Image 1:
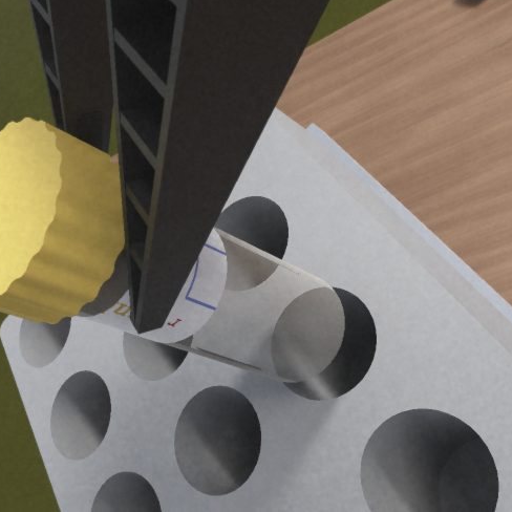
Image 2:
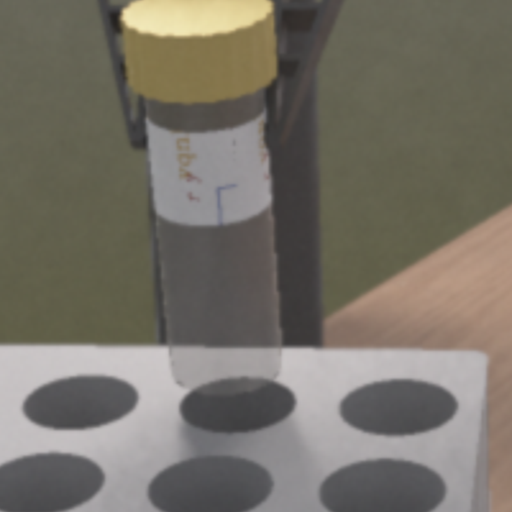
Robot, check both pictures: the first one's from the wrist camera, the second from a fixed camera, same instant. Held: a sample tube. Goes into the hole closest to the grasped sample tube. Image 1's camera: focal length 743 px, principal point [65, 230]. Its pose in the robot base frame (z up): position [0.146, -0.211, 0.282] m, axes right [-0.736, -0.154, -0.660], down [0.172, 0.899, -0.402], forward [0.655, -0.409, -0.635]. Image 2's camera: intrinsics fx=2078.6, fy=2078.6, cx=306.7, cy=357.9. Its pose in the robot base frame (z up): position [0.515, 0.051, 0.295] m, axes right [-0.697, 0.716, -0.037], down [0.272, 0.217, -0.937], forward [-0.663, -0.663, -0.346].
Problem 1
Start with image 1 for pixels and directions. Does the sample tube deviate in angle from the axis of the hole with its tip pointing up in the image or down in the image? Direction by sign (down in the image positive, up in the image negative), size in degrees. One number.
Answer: -1

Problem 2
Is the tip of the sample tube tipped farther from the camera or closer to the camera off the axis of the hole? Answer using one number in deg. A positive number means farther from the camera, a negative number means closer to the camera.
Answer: 0

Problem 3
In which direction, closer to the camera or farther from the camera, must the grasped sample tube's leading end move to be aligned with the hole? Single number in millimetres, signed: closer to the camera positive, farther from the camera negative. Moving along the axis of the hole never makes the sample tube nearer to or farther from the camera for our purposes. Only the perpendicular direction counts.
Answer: 1.7

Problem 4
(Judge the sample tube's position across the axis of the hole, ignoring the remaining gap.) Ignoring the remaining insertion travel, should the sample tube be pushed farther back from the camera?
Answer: No.
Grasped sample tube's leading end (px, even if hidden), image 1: [296, 328]
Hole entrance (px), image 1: [321, 342]
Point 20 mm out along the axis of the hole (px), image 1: [271, 321]
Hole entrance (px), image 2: [237, 404]
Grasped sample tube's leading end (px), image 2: [226, 371]
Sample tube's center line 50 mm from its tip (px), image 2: [209, 164]
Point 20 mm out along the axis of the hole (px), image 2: [231, 324]
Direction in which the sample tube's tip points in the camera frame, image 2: [0.05, 0.88, 0.47]
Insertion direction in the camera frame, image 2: [0.05, 0.89, 0.46]
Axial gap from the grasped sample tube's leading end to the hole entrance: 8.4 mm
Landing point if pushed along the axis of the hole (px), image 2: [229, 404]
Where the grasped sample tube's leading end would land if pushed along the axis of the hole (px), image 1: [316, 336]

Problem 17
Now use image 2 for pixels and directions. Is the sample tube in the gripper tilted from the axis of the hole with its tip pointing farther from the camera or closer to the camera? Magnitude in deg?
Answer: Farther, 1 degree

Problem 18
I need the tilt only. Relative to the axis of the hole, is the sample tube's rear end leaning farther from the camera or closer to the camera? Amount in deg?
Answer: Closer, 1 degree
